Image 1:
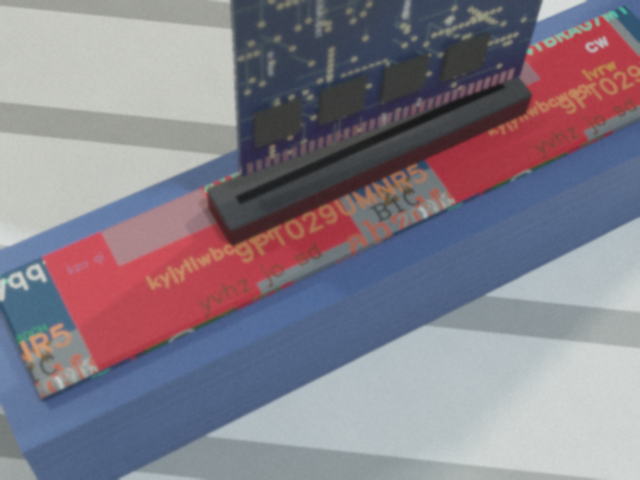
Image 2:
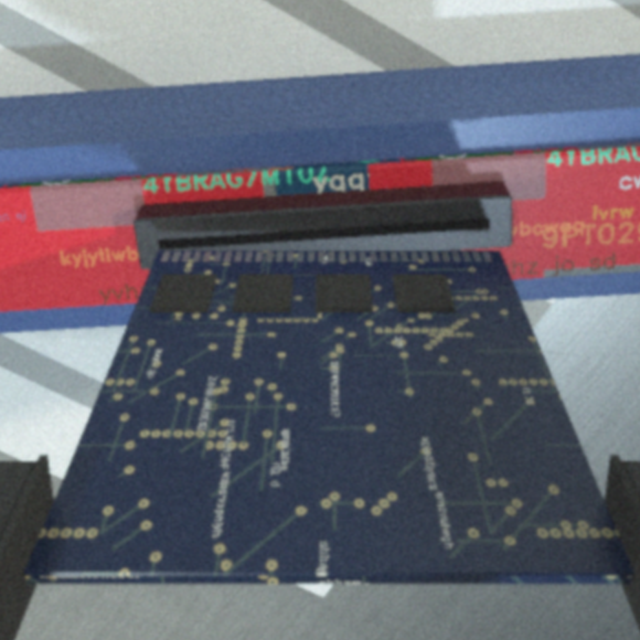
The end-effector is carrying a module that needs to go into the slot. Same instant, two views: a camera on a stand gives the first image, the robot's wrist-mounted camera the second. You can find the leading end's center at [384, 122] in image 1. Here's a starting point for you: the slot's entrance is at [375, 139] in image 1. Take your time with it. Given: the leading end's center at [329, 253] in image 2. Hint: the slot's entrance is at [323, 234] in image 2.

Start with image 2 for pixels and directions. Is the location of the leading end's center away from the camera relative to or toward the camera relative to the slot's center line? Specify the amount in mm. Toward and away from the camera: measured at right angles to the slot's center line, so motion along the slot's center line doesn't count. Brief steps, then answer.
Image 2: leading end at [329, 253], slot at [323, 234]
Image 1: leading end at [384, 122], slot at [375, 139]
Let g be the gap along the axis, d the offset away from image 2's camera, and s the offset to the right in image 2
s ≈ 1.1 mm
In image 2 it looks 3.8 mm out along the axis: 0.49 g + 0.87 d - 0.01 s = 3.8
In image 1 it looks 3.9 mm out along the axis: 0.6 g - 0.68 d + 0.43 s = 3.9
Solving: g = 6.5 mm, d = 0.7 mm
Final answer: 0.7 mm away
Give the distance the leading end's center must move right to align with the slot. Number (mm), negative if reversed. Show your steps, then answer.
Leading end at [329, 253], slot at [323, 234]
Gap along the axis ≈ 6.4 mm
Pushed straight in, it lands at [329, 237]
Its miss has a component of 5.5 px right
Scale that way ≈ 4.89 px/mm
Offset = 5.5 / 4.89 = 1.1 mm
Final answer: -1.1
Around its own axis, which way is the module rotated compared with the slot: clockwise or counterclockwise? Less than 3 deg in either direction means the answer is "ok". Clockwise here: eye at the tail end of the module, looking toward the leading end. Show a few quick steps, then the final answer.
Across its leading end, its midline runs from [164, 253] to [493, 253]
Matched to the slot, that would run from [165, 264] to [493, 243]
So it's rolled about 4° clockwise
Final answer: Clockwise
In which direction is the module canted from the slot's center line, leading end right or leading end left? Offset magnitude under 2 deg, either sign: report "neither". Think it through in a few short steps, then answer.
Leading end at [329, 253]
50 mm back along its center line: [329, 455]
If it were straight, that would be at [329, 455]
The difference has a component of 0.3 px left
At about 7.58 px/mm, that's 0.3 / 7.58 = 0.0 mm
Its tail end leans asin(0.0 / 50) = 0° that way
Final answer: neither
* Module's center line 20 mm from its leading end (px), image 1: [392, 61]
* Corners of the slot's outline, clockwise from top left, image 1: [236, 195], [498, 80], [504, 88], [242, 203]
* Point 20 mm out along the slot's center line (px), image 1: [383, 81]
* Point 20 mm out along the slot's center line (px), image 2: [322, 291]
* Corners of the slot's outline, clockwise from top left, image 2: [160, 239], [487, 218], [487, 229], [161, 249]
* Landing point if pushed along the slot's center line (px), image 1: [381, 140]
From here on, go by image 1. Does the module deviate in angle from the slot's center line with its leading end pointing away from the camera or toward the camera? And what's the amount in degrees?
0 deg
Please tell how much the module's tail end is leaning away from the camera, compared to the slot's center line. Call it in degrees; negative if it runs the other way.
0
